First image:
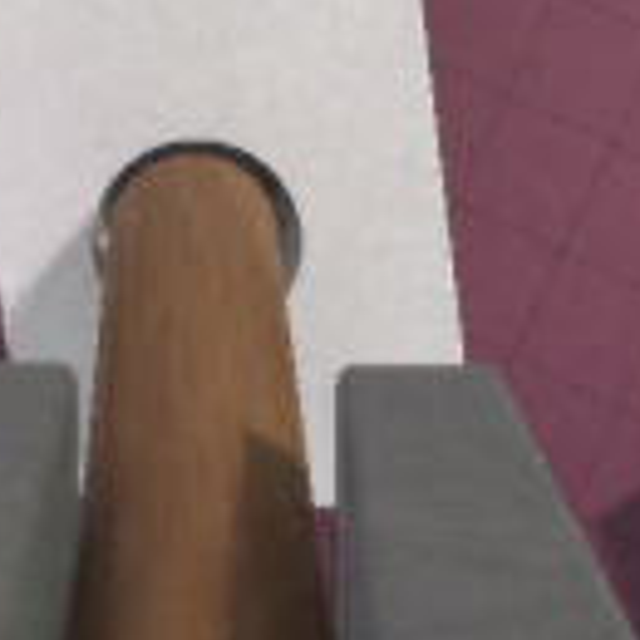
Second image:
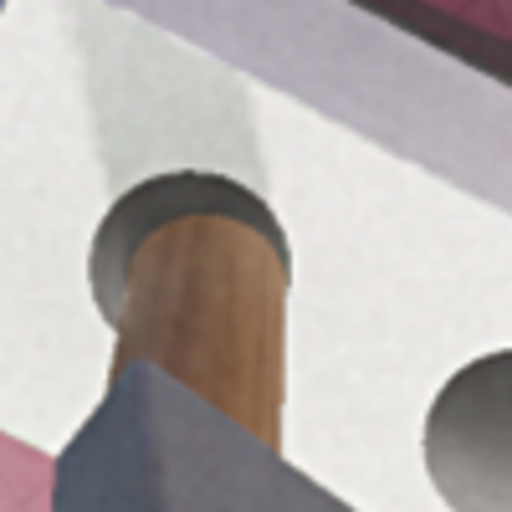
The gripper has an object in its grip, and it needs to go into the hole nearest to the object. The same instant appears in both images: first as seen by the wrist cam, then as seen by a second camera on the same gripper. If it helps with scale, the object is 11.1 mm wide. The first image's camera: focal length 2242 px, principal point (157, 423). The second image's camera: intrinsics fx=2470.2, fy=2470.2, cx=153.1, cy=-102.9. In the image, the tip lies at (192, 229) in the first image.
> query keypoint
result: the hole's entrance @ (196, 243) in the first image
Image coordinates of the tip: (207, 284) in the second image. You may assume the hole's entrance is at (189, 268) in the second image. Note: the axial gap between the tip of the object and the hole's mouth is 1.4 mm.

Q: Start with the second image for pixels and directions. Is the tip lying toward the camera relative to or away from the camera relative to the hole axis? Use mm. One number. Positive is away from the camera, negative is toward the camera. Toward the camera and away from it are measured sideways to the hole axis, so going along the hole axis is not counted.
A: 1

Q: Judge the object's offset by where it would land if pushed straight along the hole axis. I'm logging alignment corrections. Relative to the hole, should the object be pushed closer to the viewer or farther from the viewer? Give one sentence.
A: It should be pushed closer to the viewer.

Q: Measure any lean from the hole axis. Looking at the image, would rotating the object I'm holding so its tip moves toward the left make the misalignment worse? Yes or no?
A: No

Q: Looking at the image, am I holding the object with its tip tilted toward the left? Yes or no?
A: No

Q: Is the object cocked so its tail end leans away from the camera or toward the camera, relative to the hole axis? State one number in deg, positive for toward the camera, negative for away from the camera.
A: 0

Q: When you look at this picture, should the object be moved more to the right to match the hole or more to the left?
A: left

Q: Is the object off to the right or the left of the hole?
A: It's off to the right.
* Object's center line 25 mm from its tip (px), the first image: (194, 359)
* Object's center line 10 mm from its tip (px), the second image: (201, 338)
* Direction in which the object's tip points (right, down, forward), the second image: [0.06, -0.20, 0.98]
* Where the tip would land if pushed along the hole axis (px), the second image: (207, 277)
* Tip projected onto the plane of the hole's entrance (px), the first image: (193, 224)

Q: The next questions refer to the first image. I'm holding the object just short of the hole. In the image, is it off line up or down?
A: up

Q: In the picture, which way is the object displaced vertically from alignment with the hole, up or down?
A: Up

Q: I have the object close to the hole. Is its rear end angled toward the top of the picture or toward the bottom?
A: Bottom
